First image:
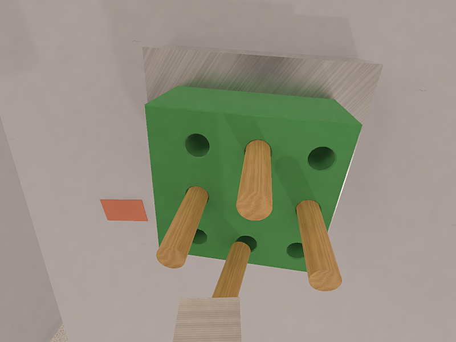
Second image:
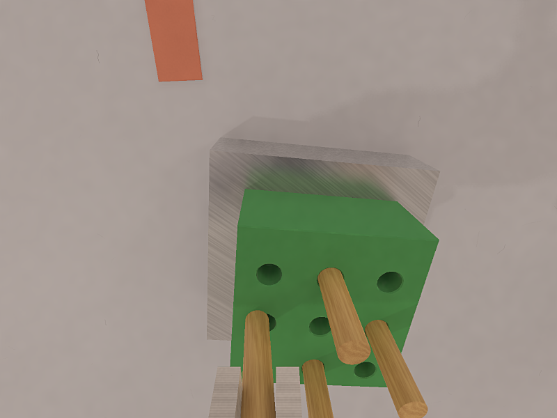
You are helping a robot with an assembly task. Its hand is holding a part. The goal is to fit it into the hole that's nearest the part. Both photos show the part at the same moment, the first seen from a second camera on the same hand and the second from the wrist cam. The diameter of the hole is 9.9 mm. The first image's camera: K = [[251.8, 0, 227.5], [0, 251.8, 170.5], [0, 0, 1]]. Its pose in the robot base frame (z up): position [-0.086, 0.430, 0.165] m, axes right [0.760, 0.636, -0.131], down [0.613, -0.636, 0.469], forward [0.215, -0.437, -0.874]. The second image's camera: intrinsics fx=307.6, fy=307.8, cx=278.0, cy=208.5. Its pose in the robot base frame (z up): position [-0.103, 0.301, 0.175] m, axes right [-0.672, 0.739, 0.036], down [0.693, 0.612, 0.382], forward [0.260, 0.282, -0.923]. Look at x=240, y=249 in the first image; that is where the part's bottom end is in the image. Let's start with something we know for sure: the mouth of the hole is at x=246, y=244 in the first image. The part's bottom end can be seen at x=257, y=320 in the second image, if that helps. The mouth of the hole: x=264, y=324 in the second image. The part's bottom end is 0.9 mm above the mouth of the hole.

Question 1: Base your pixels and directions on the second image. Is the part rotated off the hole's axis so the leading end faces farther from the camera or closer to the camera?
Farther
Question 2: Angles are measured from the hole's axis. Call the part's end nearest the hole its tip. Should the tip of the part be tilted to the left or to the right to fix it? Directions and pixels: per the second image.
The tip should be tilted to the right.
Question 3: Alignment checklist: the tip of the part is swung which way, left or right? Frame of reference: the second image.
left
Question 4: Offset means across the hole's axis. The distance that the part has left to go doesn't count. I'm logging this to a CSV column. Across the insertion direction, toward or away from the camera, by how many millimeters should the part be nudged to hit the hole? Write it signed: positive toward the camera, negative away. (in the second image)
-3
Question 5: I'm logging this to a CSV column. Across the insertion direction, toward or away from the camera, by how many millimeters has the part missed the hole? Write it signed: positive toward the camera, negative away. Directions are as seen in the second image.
3
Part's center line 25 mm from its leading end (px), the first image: x=226, y=293
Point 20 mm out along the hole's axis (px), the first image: x=243, y=279
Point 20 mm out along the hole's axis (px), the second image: x=263, y=365
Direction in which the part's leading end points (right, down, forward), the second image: [-0.07, -0.24, 0.97]
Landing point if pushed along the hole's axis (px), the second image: x=257, y=319
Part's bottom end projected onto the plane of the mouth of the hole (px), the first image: x=240, y=248
